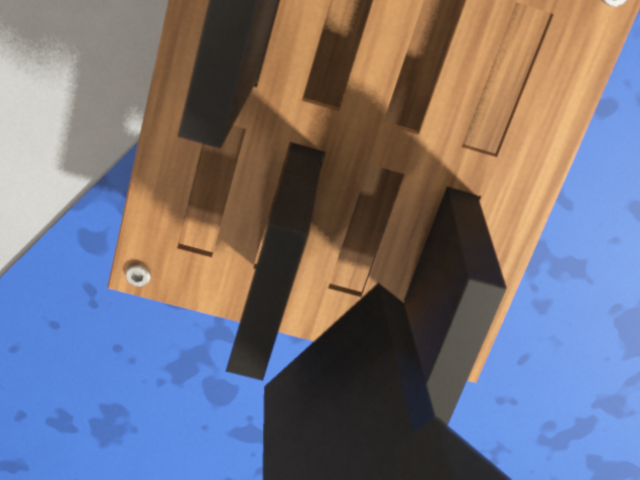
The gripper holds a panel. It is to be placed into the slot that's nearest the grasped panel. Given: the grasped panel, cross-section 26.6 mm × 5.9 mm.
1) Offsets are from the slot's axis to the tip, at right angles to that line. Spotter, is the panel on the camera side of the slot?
No
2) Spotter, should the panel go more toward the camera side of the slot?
Yes
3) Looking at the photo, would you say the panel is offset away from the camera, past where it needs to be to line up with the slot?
Yes
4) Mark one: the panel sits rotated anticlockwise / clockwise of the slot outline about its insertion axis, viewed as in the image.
clockwise
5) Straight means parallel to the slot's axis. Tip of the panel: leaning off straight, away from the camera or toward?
Toward
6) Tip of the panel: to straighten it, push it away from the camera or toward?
Away
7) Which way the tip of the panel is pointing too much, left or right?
It points too much to the left.
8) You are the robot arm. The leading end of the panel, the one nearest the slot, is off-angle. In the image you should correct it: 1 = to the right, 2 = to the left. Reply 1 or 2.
1
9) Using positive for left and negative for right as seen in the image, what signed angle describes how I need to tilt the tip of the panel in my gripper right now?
-7.6°
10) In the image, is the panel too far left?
Yes
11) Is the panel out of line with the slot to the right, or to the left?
left
